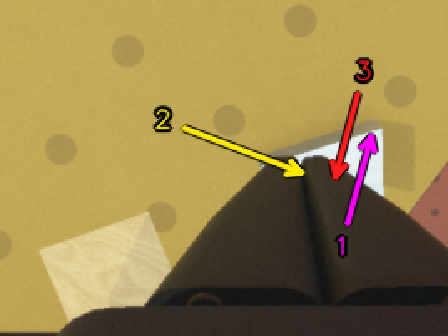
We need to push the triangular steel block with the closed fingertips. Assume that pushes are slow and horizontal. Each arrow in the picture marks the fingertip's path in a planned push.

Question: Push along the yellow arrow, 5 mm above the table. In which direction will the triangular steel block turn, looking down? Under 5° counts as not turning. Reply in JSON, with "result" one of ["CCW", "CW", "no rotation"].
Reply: {"result": "CCW"}

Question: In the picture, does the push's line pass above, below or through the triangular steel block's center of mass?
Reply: Below it

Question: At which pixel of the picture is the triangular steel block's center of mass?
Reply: [338, 158]

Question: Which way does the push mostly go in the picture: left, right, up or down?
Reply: right
